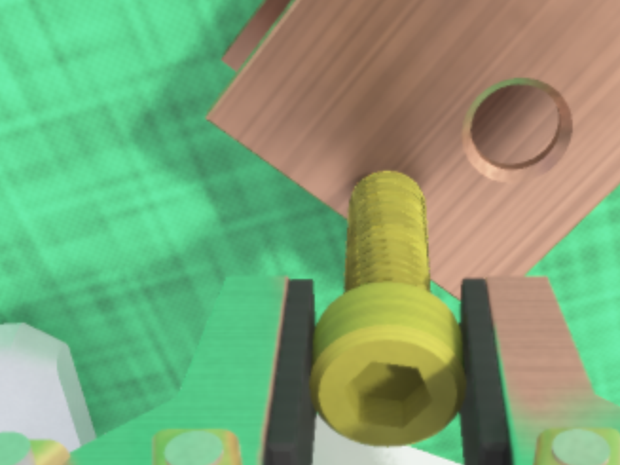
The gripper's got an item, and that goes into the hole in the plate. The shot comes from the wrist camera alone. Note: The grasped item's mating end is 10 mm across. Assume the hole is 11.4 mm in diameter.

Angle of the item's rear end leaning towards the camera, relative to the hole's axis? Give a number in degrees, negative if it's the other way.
-1.1
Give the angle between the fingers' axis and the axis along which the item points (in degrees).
0.0°
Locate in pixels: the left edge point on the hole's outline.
(472, 141)
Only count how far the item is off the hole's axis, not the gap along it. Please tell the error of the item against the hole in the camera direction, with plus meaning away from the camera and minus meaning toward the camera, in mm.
+5.0 mm
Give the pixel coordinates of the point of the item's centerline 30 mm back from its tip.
(387, 343)
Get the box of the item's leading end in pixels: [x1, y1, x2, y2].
[349, 170, 424, 236]
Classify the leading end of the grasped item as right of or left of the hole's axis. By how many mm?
Left, 17.8 mm
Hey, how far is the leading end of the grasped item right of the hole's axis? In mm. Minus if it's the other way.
-17.8
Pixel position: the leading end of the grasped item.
(387, 204)
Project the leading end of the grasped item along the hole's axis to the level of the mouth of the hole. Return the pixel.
(386, 197)
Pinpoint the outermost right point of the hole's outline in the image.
(562, 122)
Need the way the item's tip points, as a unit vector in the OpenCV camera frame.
[-0.01, -0.61, 0.79]
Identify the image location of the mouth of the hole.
(517, 132)
